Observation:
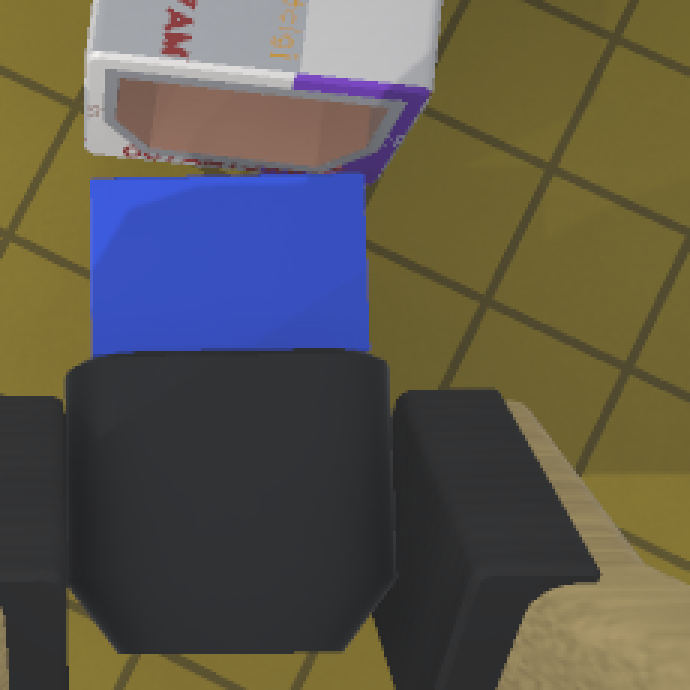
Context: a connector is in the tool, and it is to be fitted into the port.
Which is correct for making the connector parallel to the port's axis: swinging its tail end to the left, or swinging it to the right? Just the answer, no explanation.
left
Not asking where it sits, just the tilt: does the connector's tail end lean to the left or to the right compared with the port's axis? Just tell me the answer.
right
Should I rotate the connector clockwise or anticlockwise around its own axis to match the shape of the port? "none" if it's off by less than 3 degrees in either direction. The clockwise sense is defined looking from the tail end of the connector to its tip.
none
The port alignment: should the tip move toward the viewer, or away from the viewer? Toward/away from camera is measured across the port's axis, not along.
away
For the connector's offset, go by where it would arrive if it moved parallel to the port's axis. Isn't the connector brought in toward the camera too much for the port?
Yes
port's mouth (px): (242, 126)
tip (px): (217, 202)
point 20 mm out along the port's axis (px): (216, 339)
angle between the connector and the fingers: 43.5 degrees
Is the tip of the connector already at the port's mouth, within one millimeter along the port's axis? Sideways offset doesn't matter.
no
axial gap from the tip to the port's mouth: 8.5 mm
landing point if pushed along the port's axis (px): (228, 111)
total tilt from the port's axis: 8.0 degrees
